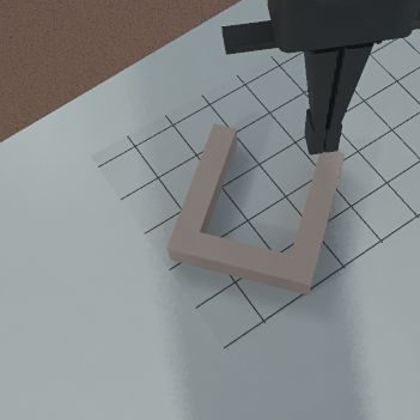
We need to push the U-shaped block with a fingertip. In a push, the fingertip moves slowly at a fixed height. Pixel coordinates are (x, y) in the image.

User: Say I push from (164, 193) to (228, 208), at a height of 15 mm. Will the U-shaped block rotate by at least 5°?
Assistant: No.
